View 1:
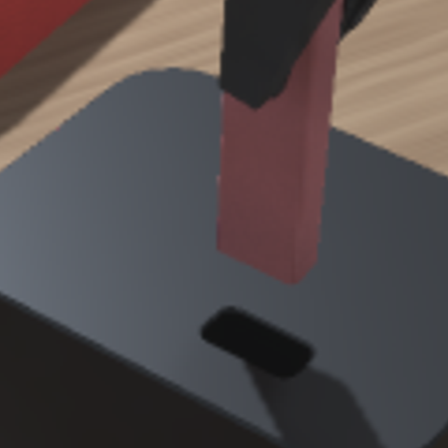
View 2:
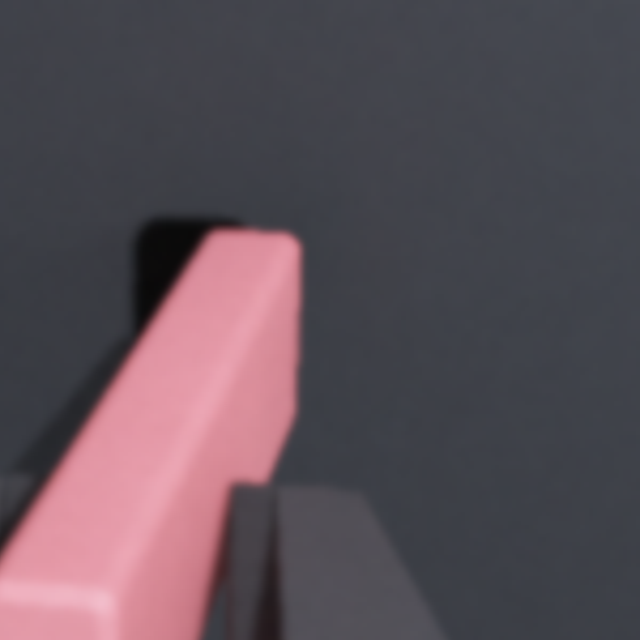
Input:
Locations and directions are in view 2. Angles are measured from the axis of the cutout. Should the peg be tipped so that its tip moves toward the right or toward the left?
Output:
Its tip should move toward the left.
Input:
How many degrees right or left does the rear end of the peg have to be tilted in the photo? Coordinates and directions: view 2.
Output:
8° right.
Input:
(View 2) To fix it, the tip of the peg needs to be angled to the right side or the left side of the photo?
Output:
It needs to be angled to the left side.
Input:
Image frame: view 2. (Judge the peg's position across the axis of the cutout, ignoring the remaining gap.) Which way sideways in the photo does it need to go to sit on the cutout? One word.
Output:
left
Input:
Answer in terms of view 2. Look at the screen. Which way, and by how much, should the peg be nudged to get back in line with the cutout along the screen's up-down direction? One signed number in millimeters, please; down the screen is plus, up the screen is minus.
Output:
+2.3 mm
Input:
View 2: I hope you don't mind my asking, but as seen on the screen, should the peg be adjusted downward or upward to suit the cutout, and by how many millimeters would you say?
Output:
Downward, 2.3 mm
